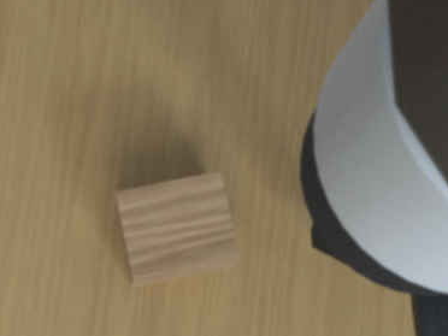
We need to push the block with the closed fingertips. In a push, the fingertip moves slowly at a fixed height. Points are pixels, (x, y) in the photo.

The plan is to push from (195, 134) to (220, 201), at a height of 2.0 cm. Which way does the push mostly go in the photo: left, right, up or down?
down

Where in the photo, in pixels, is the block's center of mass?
(174, 230)

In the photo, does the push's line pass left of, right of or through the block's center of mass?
Right of it

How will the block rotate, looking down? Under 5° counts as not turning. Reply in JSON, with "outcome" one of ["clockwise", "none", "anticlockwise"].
{"outcome": "clockwise"}
